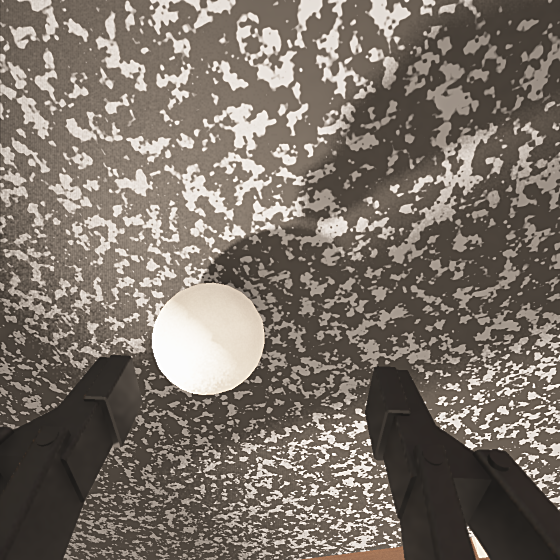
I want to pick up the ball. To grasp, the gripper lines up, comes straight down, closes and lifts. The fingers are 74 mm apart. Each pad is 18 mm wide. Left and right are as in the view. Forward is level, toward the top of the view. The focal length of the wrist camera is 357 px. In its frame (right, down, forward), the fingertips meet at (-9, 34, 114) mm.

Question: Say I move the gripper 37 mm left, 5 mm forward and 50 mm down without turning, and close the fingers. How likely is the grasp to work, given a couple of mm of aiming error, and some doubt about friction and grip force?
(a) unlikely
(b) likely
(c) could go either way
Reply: c
